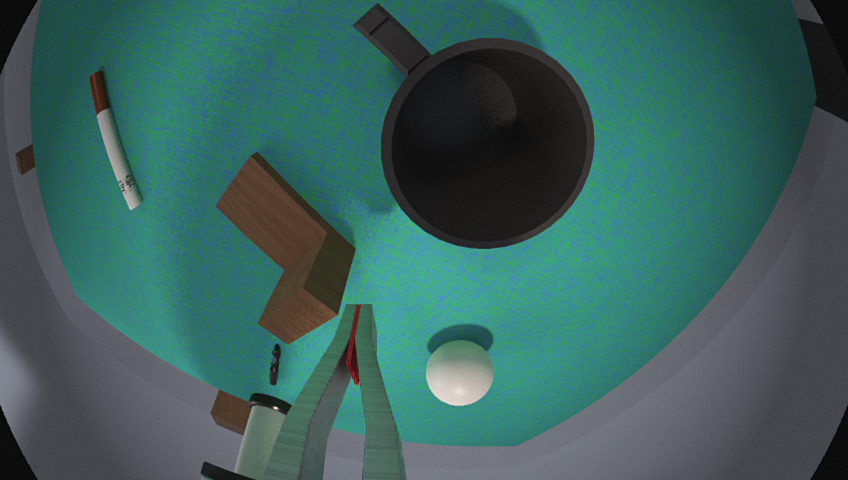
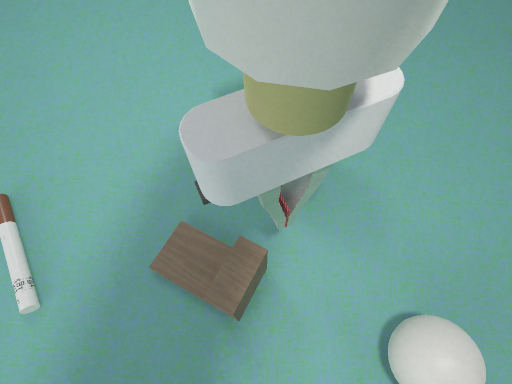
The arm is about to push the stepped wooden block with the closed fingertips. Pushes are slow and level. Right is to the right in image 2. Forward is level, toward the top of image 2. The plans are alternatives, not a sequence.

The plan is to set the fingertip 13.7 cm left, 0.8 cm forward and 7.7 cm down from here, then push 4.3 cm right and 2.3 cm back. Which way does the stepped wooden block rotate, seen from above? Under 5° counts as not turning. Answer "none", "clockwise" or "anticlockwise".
none

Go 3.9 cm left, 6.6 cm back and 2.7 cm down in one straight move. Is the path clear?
No.

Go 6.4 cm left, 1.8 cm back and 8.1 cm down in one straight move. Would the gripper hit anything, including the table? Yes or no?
Yes

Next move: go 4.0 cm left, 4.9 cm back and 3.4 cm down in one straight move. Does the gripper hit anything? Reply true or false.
true
